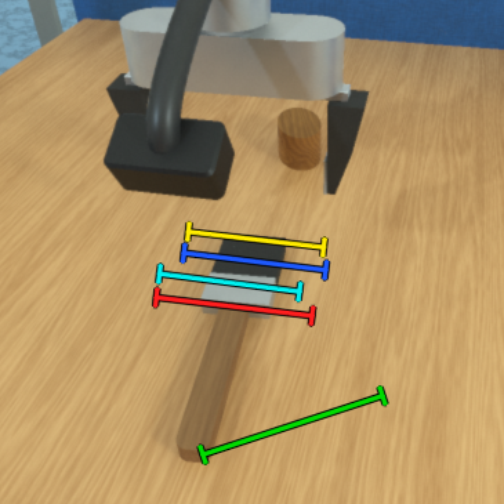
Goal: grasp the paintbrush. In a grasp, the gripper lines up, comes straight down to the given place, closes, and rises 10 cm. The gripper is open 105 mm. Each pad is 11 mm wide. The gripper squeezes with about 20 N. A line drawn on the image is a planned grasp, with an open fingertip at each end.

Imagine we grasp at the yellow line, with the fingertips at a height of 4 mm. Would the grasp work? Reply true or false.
false
